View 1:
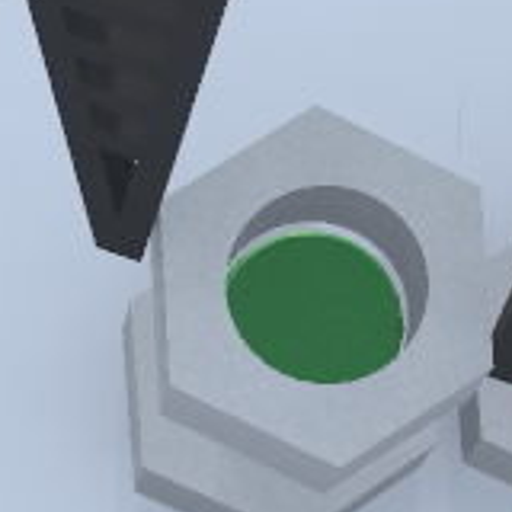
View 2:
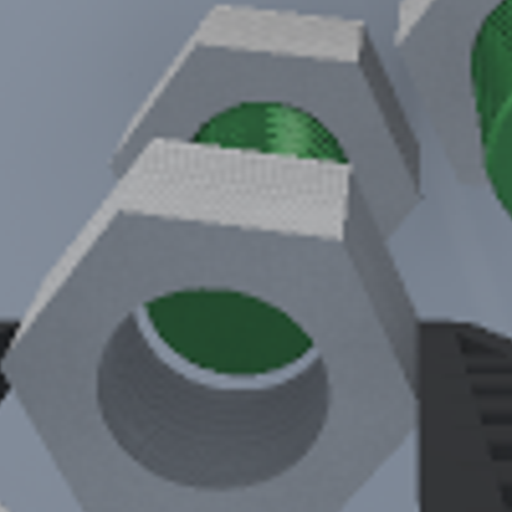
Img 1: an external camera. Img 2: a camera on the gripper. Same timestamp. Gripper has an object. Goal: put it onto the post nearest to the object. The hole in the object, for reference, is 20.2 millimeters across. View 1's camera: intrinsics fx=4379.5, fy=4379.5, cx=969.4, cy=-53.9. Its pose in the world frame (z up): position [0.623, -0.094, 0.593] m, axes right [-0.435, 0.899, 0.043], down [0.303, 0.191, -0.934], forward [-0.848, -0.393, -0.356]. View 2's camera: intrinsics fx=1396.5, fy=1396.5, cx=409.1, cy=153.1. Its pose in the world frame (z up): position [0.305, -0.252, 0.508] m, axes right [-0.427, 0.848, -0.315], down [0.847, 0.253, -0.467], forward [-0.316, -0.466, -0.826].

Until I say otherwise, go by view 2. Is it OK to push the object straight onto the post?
Yes. It's lined up and straight, so push it straight on.

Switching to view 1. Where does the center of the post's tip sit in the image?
(309, 320)

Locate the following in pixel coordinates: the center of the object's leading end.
(311, 317)

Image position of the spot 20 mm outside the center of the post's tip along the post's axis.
(329, 281)

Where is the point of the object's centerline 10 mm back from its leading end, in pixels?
(320, 298)

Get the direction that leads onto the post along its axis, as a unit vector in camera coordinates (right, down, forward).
[-0.24, 0.27, 0.93]

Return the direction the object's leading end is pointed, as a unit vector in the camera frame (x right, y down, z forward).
[-0.24, 0.27, 0.93]

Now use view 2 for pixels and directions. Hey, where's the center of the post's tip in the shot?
(237, 294)

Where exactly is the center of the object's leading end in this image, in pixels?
(235, 300)

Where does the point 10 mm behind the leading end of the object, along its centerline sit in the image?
(223, 351)

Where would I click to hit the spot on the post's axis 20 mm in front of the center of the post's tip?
(211, 402)

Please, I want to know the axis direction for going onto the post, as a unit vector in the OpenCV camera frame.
[0.00, -0.37, 0.93]

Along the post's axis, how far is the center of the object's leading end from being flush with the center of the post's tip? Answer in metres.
0.0014 m

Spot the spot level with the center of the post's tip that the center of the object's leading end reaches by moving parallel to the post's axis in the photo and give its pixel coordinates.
(237, 294)

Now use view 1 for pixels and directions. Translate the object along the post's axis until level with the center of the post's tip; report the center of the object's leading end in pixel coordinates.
(309, 320)

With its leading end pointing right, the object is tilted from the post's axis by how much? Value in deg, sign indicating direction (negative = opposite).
0.0
